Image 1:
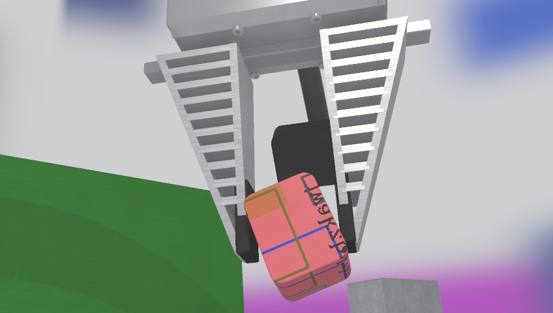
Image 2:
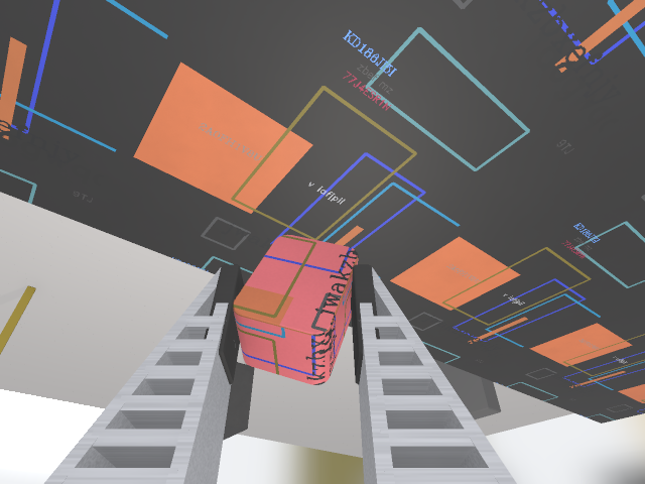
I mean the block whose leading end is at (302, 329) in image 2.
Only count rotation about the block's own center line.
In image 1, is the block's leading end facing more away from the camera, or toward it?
toward

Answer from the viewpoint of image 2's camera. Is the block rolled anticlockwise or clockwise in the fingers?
clockwise
